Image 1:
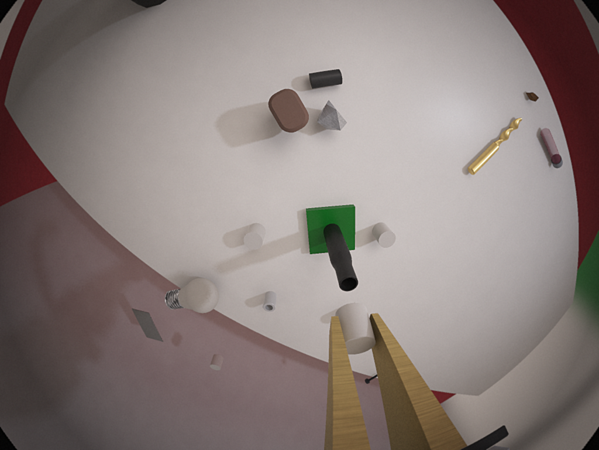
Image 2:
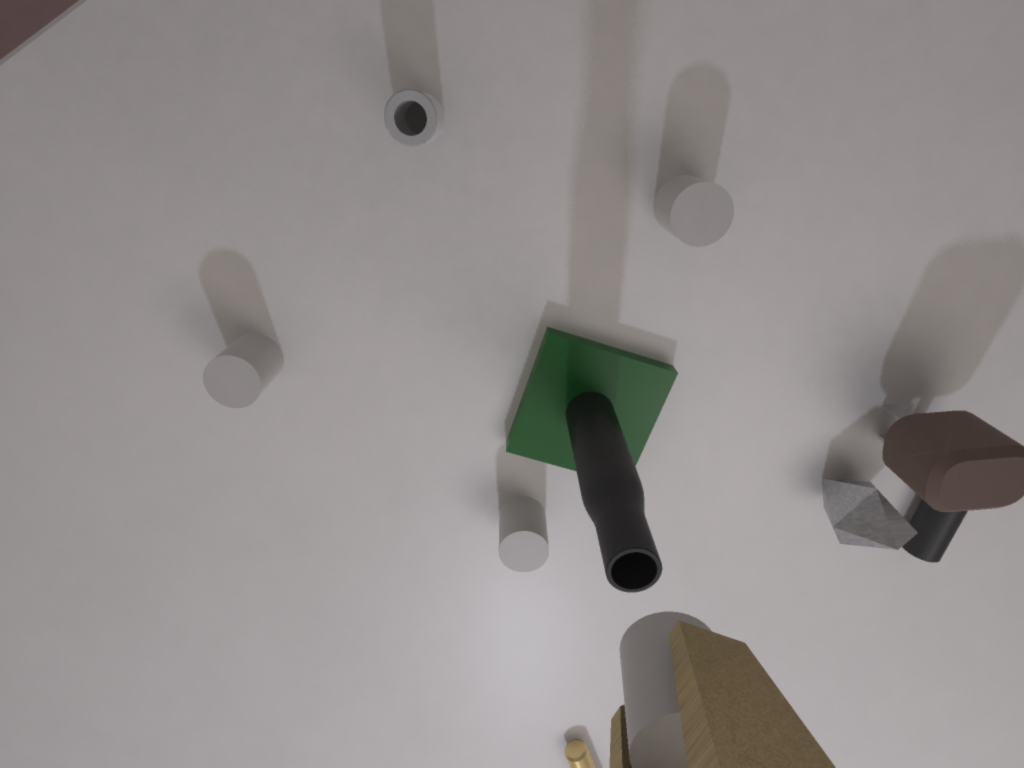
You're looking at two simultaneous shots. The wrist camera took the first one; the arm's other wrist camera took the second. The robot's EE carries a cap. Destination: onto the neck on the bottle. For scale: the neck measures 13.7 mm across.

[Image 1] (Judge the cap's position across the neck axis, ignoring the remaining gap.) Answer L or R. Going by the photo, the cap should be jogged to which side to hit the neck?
R

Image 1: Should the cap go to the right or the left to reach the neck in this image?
The right

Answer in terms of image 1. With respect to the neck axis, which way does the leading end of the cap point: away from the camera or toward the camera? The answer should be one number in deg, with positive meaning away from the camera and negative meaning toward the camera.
-6
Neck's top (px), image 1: (348, 284)
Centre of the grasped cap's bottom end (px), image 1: (351, 312)
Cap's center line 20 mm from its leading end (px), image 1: (356, 340)
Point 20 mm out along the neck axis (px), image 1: (354, 303)
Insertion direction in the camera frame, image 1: [-0.01, -0.39, 0.92]
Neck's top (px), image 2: (634, 571)
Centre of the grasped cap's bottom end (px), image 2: (668, 649)
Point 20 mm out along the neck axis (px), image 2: (651, 633)
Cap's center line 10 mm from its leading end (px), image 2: (675, 690)
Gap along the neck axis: 27.8 mm
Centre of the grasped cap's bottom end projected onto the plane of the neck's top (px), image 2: (640, 559)
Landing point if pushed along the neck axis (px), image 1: (343, 284)

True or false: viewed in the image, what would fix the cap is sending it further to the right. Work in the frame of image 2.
False

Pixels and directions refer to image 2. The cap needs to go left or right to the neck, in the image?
Left

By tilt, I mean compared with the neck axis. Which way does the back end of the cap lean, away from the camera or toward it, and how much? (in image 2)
Toward the camera, 4 degrees.

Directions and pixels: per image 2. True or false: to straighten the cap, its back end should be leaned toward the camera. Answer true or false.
false

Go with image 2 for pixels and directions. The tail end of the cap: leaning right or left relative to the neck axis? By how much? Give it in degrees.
Left, 5 deg

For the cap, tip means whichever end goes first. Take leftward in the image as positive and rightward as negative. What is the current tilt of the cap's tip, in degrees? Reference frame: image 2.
-5°

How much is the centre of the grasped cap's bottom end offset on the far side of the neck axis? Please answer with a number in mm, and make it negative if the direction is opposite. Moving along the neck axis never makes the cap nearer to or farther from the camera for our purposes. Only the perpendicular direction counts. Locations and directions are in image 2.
-3.0

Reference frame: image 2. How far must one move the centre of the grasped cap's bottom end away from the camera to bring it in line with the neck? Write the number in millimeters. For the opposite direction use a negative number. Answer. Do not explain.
3.0
